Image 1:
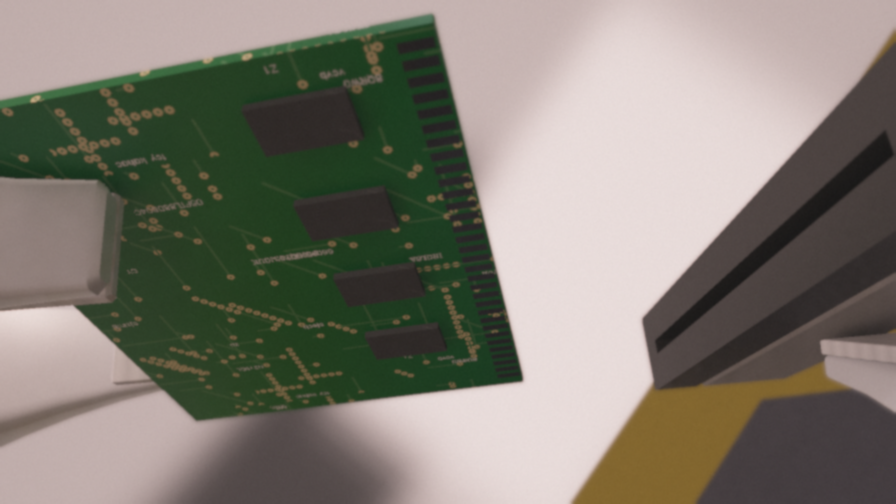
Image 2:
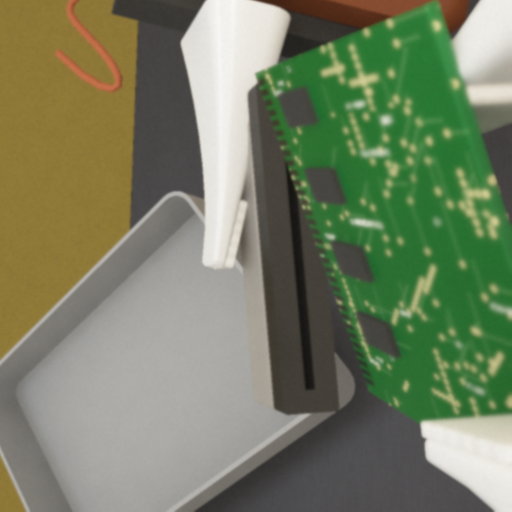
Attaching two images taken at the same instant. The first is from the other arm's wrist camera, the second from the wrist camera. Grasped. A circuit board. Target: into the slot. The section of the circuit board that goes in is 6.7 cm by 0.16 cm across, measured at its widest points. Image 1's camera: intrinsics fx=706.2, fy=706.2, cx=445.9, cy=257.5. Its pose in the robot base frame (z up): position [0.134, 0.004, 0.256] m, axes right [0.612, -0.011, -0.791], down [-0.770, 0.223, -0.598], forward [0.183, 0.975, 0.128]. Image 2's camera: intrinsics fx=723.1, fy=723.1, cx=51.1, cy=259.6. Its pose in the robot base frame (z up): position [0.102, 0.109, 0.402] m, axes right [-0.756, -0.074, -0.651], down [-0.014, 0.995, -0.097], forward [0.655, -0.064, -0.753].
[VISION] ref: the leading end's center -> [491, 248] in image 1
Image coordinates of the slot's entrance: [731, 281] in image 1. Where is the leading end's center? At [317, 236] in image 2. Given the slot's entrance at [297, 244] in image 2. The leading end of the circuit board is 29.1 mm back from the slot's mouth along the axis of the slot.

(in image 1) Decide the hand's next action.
Swing the circuit board's tail end 3° up in the image and 10° towards the camera, pivoting on its leading end. Roll it 19° clockwise, as seen from its tail end. Move the circuit board 7 mm down in the image and 3 mm towards the camera. Then guide it straight in.
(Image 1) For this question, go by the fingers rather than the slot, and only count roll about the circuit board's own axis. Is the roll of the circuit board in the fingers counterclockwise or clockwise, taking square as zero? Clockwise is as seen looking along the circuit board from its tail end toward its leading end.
Counterclockwise
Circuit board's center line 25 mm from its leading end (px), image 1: [305, 276]
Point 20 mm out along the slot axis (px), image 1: [571, 294]
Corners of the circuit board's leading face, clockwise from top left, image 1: [437, 24], [522, 369], [523, 378], [437, 34]
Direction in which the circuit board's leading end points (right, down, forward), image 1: [0.98, -0.15, -0.15]
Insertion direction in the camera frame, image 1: [1.00, -0.08, 0.03]
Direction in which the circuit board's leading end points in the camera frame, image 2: [-0.04, -0.13, 0.99]
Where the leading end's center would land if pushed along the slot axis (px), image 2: [267, 247]
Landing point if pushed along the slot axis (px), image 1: [717, 229]
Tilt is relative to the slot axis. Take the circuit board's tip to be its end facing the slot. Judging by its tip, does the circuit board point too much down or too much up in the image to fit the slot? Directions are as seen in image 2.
up
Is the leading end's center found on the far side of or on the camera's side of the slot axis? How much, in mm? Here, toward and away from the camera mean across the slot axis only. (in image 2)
7 mm to the camera's side
